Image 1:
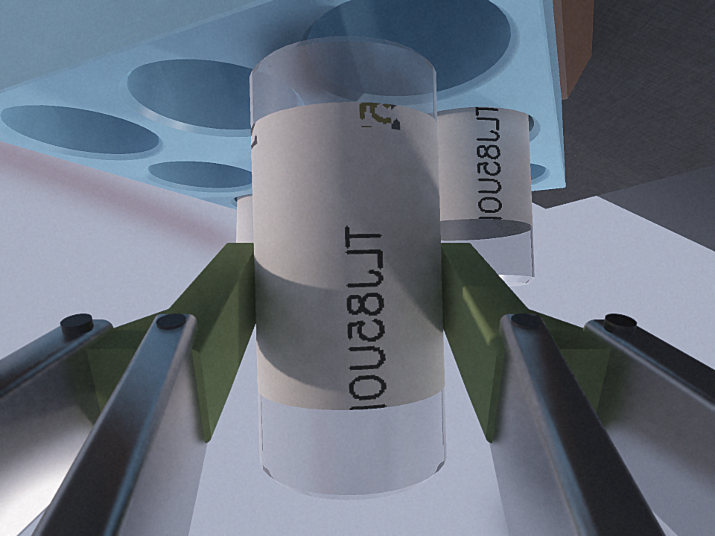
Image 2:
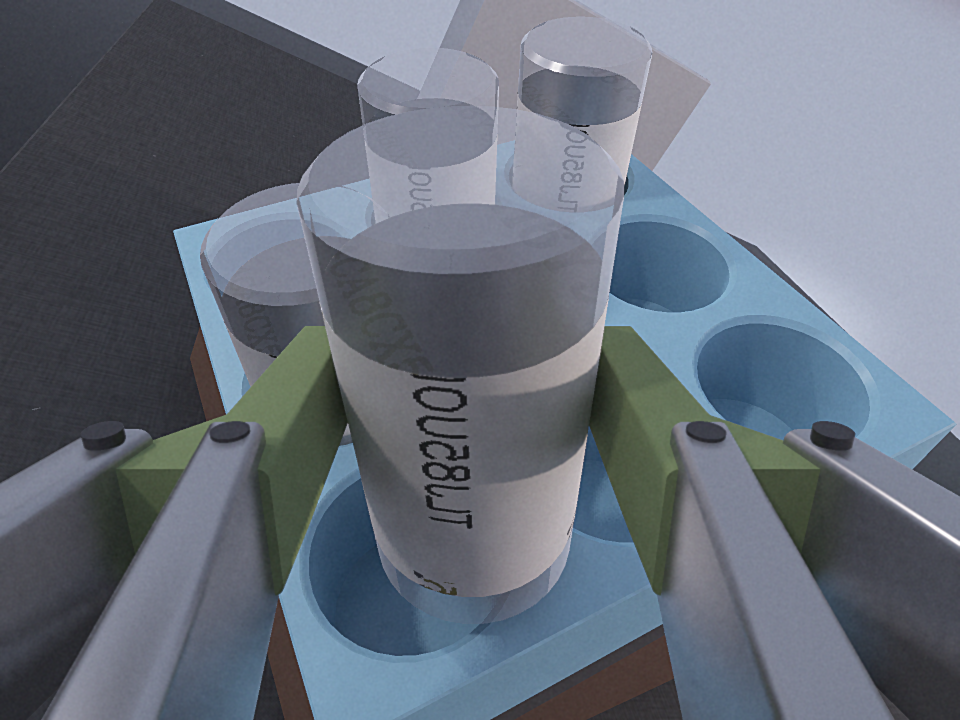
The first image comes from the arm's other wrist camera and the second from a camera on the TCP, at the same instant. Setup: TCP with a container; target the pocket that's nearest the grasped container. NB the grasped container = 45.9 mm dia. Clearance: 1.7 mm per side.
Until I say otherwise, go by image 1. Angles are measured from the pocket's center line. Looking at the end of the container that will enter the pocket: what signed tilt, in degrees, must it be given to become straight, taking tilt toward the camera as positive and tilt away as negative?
-6°
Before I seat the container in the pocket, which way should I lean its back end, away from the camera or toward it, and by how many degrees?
Toward the camera, by 6 degrees.
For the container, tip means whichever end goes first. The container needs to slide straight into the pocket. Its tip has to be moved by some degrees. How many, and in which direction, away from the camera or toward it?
6 degrees, away from the camera.
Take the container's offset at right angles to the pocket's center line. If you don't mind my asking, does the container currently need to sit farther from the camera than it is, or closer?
closer
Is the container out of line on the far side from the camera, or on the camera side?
On the far side from the camera, 1 mm.
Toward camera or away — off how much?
1 mm away from the camera.
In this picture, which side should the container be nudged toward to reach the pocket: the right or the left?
It should be nudged toward the right.
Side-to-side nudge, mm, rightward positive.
16 mm
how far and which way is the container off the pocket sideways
16 mm left
